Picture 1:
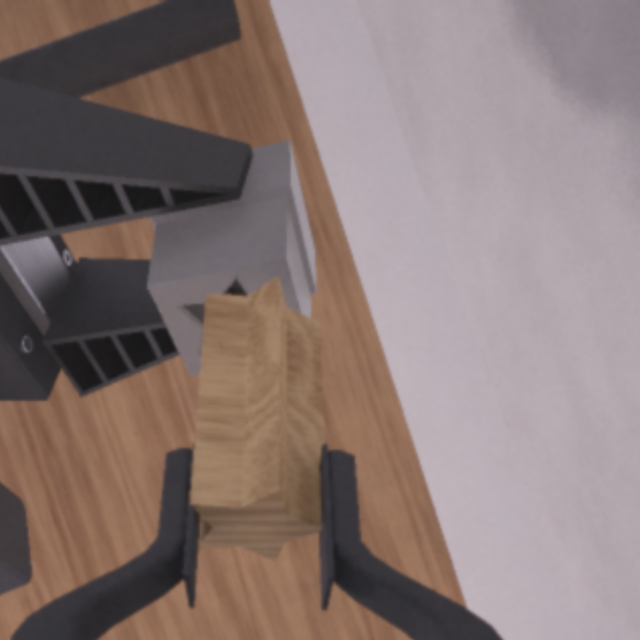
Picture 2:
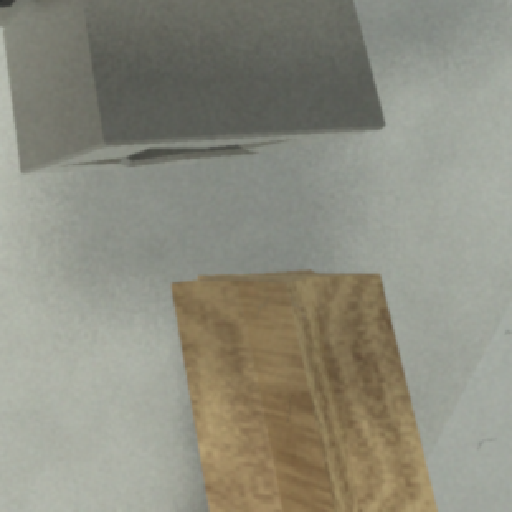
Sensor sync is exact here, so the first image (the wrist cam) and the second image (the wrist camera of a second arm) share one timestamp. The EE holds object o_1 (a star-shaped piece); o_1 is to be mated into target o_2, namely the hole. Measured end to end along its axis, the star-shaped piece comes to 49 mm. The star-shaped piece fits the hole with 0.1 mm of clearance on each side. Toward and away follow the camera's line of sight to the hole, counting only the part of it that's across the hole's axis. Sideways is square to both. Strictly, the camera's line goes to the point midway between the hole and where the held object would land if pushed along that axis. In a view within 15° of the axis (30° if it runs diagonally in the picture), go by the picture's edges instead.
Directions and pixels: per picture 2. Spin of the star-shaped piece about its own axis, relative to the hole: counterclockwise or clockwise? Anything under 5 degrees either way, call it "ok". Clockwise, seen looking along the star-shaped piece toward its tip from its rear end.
clockwise
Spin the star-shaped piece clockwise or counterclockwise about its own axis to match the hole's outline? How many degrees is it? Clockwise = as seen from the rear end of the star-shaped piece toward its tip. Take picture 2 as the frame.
counterclockwise, 14 degrees
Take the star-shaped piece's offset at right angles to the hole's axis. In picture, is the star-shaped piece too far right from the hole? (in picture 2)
Yes
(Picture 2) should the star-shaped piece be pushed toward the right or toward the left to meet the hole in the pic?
toward the left
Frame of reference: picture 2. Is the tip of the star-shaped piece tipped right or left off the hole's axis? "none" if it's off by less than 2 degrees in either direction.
none
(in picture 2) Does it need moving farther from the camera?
No.
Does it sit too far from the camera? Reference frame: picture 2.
Yes.
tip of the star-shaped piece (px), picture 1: (257, 321)
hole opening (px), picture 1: (233, 323)
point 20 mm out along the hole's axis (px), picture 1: (231, 388)
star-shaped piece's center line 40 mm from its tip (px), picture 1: (254, 484)
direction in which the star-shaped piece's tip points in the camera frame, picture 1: [0.02, -0.84, 0.55]
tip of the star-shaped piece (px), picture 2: (265, 276)
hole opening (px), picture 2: (175, 155)
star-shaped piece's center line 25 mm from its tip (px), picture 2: (308, 489)
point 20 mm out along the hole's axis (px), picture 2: (206, 327)
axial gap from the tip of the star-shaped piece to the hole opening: 15.6 mm
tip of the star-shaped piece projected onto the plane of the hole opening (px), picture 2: (241, 157)
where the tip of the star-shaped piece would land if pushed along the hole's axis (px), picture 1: (258, 269)
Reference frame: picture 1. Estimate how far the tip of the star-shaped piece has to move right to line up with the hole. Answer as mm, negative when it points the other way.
-5.2
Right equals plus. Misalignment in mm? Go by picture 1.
5.2 mm
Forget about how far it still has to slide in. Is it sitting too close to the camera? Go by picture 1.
Yes
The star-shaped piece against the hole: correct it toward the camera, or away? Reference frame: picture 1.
away
